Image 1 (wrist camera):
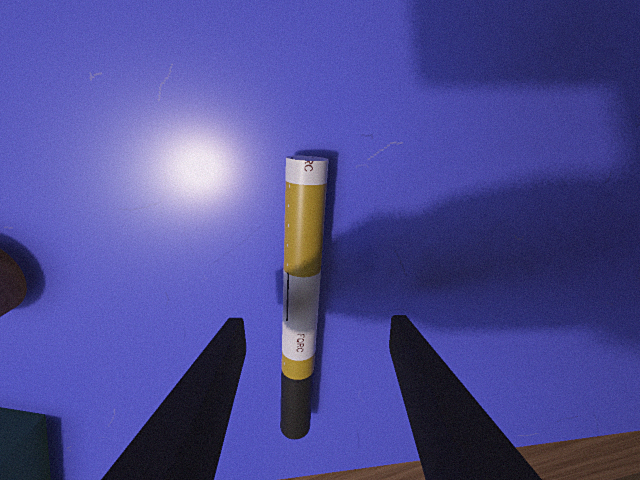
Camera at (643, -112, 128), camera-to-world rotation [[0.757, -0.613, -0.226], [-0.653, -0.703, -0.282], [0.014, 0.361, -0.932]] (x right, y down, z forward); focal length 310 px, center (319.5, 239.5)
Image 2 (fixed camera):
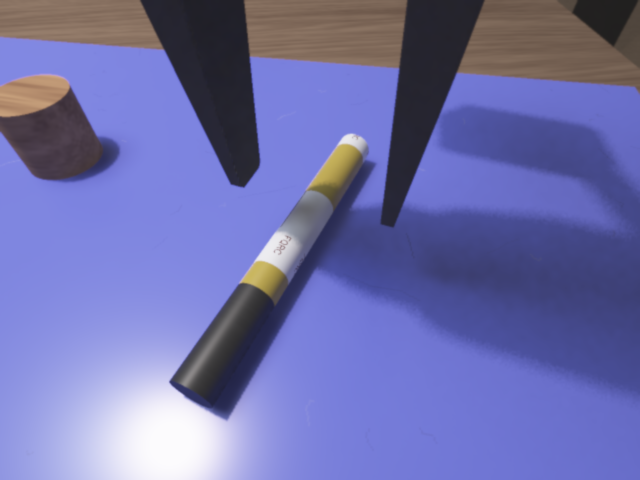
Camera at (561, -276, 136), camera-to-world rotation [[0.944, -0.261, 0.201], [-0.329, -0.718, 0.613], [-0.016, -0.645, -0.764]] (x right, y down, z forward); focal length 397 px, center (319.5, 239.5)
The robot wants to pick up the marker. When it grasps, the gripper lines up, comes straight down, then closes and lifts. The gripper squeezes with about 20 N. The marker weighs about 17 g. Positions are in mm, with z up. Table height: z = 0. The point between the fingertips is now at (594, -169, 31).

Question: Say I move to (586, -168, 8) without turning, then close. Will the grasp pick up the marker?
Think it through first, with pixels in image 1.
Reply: Open fingertips: (239, 309) and (360, 307)
Their height above the table: 8 mm
Way in: clear.
The fingers overlap it by 8 mm from their tips.
Width at the pads: 16 mm
Once gripped, the pads press on it head-on.
Weight: about 17 g
Center of mass: (300, 316), 4 mm horizontally from the middle of where it's gripped
The pads can hold that.
Answer: Yes

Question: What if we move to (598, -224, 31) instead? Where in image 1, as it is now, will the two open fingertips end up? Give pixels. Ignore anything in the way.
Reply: (343, 407) and (471, 405)

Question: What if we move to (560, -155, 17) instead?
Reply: (170, 336) and (298, 334)

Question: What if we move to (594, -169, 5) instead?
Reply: (257, 297) and (377, 295)

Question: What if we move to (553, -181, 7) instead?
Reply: (213, 362) and (325, 360)

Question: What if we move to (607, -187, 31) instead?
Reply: (301, 344) and (443, 342)

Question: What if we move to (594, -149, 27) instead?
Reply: (208, 292) and (355, 290)
